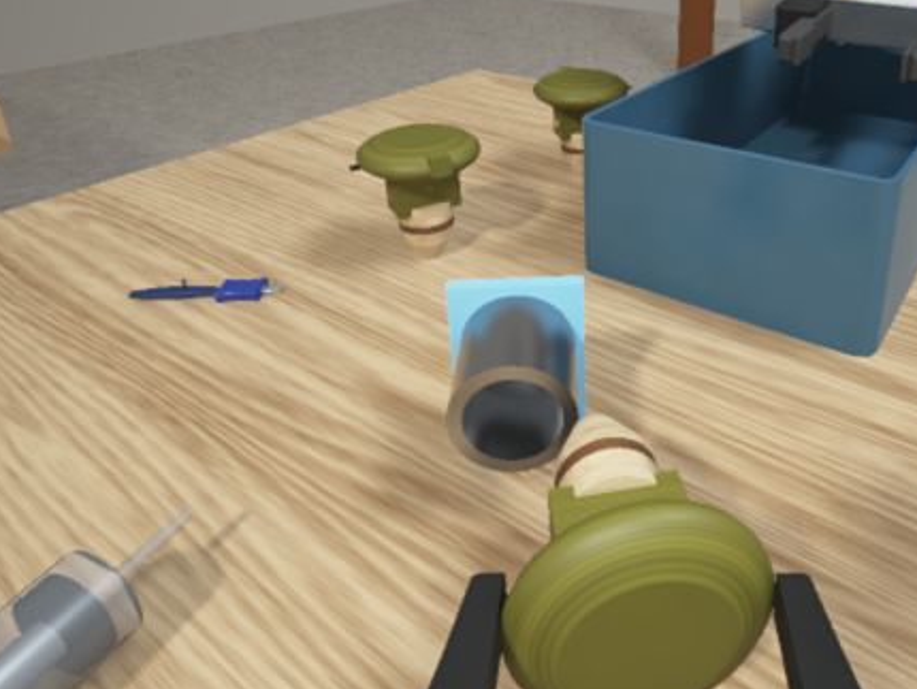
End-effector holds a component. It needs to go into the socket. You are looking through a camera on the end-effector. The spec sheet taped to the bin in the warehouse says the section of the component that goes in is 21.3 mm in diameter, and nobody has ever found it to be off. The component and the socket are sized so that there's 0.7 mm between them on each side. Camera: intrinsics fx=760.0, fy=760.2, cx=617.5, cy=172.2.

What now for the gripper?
Tilt the component's rear end 7 degrees to the left, pivoting on its tip. Move the component 18 mm to the left and 1 mm away from the viewer. Then guide it straight in.
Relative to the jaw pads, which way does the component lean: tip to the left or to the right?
Left
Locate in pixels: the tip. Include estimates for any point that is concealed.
(594, 432)
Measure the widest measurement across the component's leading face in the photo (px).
46 px
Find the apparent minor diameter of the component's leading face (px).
35 px
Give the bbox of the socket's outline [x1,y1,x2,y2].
[461, 379, 562, 460]
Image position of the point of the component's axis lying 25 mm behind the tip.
(617, 521)
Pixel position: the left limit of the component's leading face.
(571, 435)
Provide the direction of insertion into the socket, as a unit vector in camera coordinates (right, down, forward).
[-0.08, -0.38, 0.92]
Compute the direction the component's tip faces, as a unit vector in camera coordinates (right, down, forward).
[-0.20, -0.37, 0.91]
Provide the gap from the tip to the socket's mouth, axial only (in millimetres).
5 mm
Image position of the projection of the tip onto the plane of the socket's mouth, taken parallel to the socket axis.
(593, 416)
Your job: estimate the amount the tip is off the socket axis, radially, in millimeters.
18 mm
